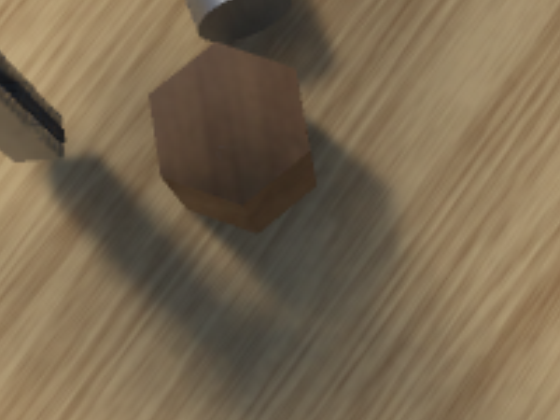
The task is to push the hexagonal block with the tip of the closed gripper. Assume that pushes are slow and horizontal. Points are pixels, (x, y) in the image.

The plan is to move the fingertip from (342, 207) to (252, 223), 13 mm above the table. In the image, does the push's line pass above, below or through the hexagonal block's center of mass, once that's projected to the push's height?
Below it

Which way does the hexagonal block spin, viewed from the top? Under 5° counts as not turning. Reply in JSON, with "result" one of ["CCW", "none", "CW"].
{"result": "CW"}
